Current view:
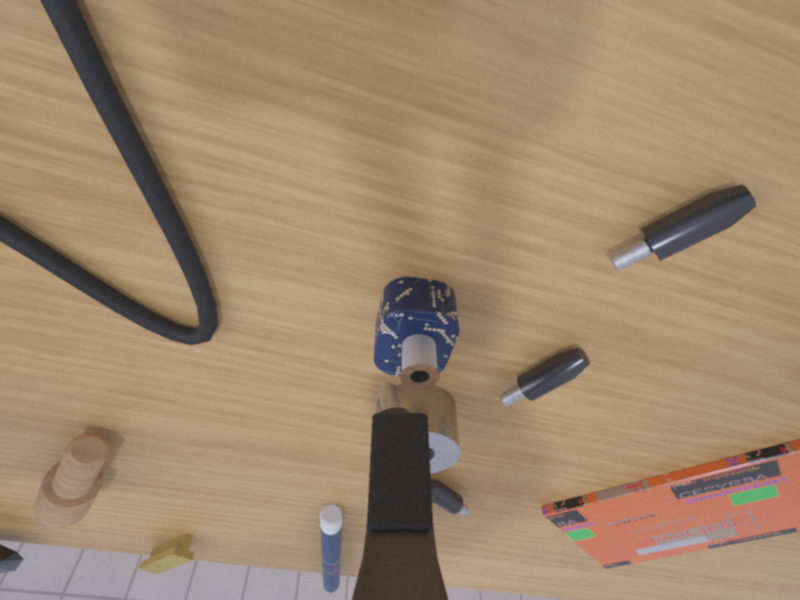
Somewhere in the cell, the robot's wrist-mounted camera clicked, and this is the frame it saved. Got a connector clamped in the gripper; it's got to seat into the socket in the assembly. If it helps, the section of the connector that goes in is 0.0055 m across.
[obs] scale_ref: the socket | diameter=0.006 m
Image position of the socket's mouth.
(419, 376)

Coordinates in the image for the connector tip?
(387, 387)

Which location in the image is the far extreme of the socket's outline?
(419, 382)

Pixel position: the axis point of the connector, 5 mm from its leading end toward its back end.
(389, 401)

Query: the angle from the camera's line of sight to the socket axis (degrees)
53°

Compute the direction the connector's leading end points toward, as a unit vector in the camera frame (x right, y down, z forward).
[-0.15, -0.66, 0.73]

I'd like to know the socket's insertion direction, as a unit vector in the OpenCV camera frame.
[0.00, -0.68, 0.73]

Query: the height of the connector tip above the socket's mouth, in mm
2.4 mm

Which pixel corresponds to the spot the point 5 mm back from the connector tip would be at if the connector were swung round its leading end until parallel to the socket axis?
(387, 401)

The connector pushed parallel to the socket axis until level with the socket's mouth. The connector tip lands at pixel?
(387, 380)

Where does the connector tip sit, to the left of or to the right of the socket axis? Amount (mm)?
Left, 9.5 mm

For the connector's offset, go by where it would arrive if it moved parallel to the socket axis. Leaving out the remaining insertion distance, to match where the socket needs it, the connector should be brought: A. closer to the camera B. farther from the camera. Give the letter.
A

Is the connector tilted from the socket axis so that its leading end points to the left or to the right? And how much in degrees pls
Left, 9°

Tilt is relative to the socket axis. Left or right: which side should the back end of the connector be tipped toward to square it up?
Left

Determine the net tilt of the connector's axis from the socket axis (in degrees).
9°
